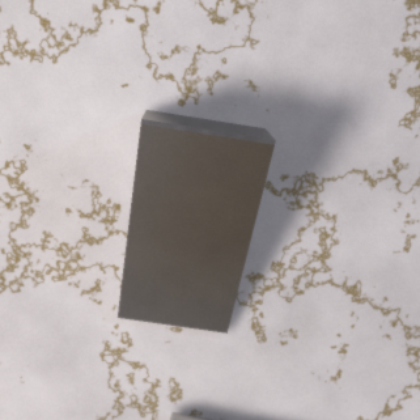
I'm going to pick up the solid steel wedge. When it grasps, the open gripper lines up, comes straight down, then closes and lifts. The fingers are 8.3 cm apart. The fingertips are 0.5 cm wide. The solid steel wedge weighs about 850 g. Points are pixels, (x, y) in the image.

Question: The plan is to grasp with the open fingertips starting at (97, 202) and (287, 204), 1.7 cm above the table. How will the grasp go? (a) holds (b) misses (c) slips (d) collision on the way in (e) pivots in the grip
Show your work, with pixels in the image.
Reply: Way in: clear.
The fingers overlap it by 1.1 cm from their tips.
Width at the pads: 5.4 cm
Once gripped, the pads press on it about 10° from head-on.
Weight: about 850 g
Center of mass: (193, 202), 0.3 cm horizontally from the middle of where it's gripped
The pads can hold that.
Answer: a
